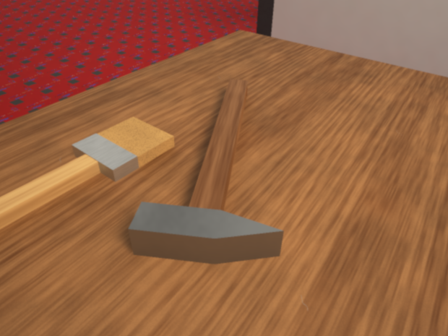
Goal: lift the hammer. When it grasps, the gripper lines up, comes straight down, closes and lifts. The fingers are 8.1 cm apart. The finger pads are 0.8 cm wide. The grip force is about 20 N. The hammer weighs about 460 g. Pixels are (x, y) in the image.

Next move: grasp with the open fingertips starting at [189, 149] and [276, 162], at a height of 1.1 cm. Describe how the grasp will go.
It swings in the fingers, since they grip too far from its center of mass.
